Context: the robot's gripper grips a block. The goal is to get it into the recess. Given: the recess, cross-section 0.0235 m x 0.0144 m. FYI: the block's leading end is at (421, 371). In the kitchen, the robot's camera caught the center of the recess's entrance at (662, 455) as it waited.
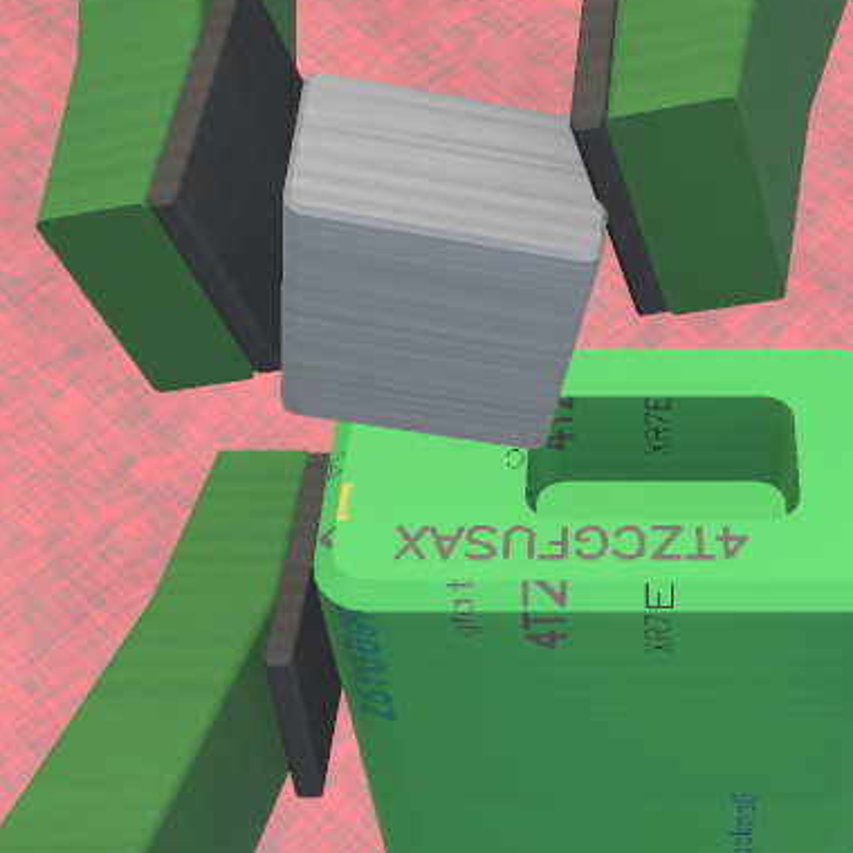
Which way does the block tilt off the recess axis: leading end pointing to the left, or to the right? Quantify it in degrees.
10.7° left
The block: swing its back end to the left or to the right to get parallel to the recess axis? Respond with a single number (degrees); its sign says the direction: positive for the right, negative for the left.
-10.7
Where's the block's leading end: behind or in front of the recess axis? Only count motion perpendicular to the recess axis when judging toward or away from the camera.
In front
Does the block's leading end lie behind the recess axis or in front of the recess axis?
In front
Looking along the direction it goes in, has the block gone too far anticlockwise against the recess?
No
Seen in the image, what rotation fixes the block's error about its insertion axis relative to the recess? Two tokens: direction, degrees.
anticlockwise 1.6
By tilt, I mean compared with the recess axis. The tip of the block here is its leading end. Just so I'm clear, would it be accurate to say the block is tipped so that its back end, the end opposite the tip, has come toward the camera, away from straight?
Yes
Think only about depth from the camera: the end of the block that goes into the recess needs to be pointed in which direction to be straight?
Toward the camera
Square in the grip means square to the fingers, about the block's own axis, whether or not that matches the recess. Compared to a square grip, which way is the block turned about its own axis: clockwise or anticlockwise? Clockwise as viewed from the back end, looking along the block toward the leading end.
Clockwise
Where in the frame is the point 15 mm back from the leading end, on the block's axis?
(439, 258)
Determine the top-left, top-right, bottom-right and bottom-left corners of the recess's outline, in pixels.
(531, 396), (792, 396), (802, 518), (523, 518)
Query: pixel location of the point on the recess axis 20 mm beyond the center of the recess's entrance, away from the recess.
(664, 280)
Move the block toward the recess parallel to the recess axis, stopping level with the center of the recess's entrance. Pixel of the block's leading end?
(438, 479)
